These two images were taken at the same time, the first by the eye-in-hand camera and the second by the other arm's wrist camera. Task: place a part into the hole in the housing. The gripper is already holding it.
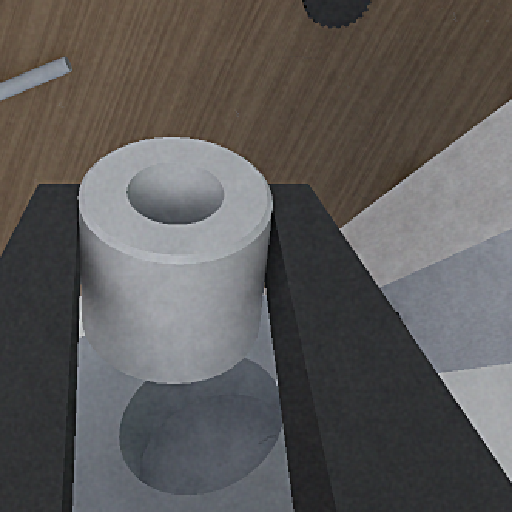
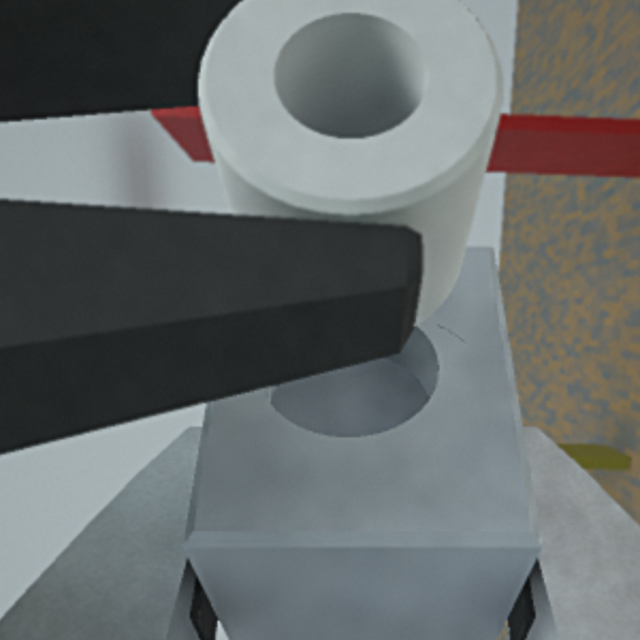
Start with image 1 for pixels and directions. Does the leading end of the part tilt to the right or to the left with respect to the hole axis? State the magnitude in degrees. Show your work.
Leading end at (170, 314)
20 mm back along its center line: (175, 200)
If it were straight, that would be at (124, 206)
The difference has a component of 49.1 px to the right
At about 8.13 px/mm, that's 49.1 / 8.13 = 6.0 mm
Its back end leans asin(6.0 / 20) = 17° that way, so its leading end points to the left
So: Left, 17 deg
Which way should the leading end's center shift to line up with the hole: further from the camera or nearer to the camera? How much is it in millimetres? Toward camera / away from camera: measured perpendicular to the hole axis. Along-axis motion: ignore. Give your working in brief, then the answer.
Image 1: leading end at (170, 314), hole at (199, 420)
Image 2: leading end at (354, 242), hole at (349, 365)
Let g be the gap along the axis, d the offset away from image 1's camera, and s the offset to the right in image 1
s ≈ 2.1 mm
In image 1 it looks 14.0 mm out along the axis: 0.64 g + 0.76 d - 0.01 s = 14.0
In image 2 it looks 0.9 mm across the axis (right is positive): 0.97 d + 0.23 s = 0.9
Solving: g = 21.4 mm, d = 0.4 mm
So: Nearer, 0.4 mm
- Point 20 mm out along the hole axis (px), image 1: (159, 328)
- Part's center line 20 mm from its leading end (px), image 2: (351, 87)
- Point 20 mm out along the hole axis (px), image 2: (345, 240)
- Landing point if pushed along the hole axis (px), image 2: (355, 376)
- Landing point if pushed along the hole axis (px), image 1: (212, 412)
